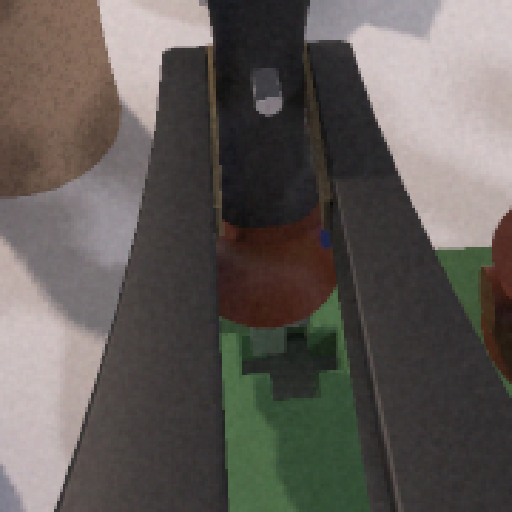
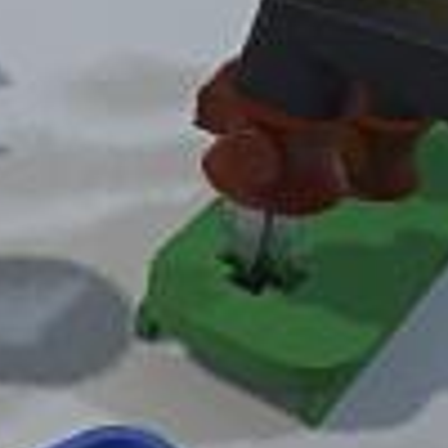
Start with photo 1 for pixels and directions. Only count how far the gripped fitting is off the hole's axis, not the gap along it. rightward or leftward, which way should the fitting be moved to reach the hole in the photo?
rightward

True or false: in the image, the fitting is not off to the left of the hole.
False
